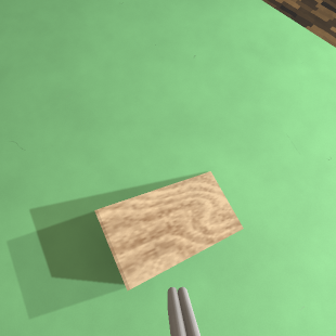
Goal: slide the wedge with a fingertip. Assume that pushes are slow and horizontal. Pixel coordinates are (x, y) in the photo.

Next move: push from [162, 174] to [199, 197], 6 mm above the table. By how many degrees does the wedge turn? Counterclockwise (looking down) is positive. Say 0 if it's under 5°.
-25
